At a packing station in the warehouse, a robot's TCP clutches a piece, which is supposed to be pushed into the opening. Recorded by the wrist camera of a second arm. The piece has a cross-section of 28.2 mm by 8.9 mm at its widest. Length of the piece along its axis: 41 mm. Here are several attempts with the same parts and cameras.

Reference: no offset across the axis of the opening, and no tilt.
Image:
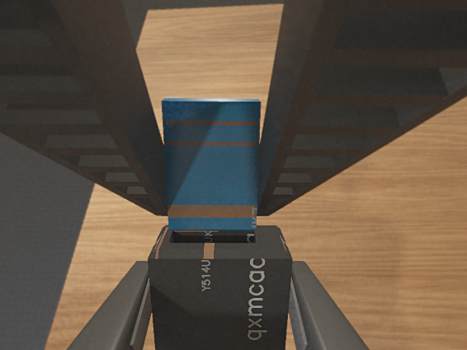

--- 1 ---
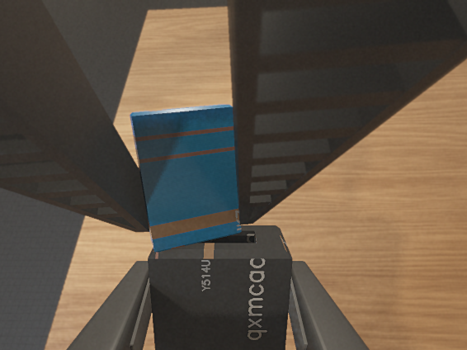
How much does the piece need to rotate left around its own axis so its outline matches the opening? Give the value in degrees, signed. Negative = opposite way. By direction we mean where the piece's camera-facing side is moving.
20
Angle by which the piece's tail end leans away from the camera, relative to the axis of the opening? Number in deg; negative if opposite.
0
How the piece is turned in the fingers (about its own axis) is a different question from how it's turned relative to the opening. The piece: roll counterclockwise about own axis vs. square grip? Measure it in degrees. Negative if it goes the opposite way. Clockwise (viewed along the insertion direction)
20
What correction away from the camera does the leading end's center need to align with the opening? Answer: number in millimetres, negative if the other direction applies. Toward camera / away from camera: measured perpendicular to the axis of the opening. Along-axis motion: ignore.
3.5
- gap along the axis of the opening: 1.3 mm

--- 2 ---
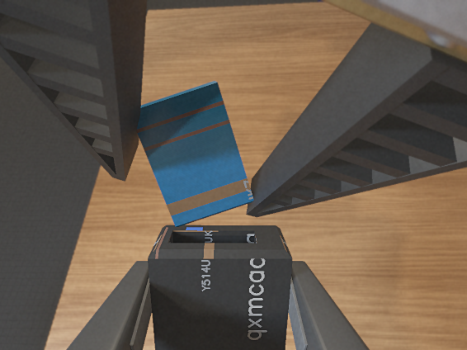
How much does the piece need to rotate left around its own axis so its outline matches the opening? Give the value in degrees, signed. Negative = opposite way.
5
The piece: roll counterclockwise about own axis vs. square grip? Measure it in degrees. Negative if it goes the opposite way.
-1
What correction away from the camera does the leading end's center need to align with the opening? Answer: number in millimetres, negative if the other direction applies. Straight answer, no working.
-6.5
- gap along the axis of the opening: 6.8 mm

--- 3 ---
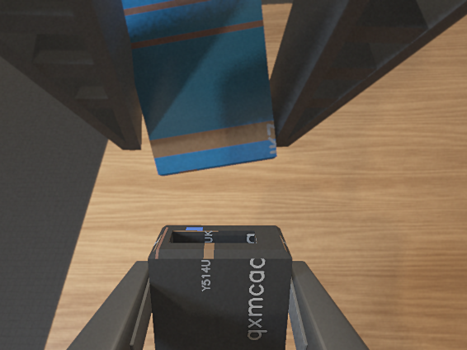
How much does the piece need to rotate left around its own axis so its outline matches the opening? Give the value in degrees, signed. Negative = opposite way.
0
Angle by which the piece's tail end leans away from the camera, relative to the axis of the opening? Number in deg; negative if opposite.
-4
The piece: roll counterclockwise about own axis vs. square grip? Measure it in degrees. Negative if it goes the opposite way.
-7
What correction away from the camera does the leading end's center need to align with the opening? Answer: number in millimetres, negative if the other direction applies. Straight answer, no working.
20.3
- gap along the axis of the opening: 29.7 mm

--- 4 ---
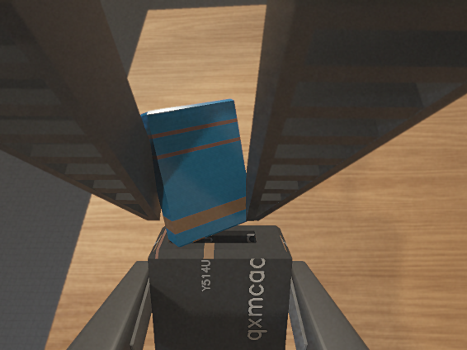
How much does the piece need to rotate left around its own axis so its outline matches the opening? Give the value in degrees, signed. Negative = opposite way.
30
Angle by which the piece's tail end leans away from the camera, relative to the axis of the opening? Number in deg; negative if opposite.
3
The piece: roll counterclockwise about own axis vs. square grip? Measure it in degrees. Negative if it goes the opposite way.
30
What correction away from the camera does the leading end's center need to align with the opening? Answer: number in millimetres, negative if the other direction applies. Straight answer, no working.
0.1
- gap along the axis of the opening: 2.4 mm

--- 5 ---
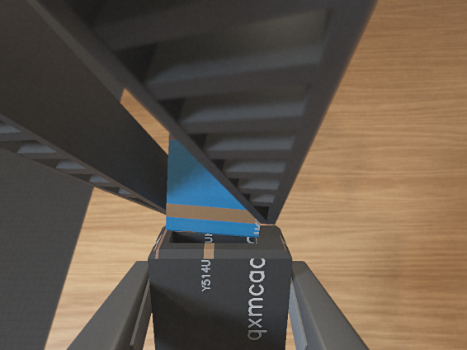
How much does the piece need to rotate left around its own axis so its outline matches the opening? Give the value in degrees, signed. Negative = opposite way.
0
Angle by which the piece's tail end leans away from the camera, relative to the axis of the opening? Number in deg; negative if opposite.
0
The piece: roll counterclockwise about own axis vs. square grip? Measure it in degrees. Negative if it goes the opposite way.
26
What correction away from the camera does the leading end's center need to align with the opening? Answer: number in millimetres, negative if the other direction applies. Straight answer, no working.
5.7
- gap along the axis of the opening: 5.3 mm

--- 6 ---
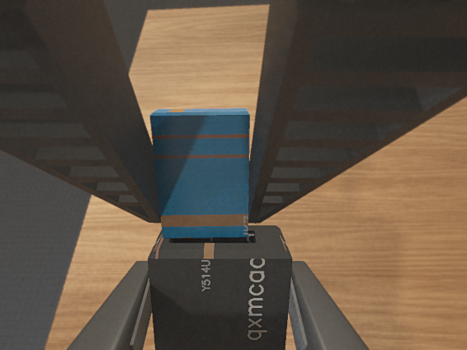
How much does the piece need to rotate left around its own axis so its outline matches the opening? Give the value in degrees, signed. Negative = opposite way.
0
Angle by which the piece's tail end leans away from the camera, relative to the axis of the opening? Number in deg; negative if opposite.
-5
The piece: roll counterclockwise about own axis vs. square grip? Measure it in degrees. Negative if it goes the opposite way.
0
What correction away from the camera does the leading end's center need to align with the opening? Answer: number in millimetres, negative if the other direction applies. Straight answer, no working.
-1.9
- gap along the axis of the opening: 0.7 mm

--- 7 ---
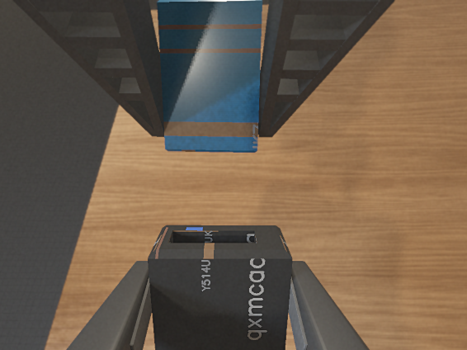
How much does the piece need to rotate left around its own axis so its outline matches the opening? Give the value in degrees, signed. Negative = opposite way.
-5
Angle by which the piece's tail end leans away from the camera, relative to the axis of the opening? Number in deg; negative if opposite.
1
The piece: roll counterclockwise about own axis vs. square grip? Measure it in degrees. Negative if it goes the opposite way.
-5
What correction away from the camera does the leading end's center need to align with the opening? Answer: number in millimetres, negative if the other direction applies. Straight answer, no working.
-2.1
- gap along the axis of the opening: 29.2 mm
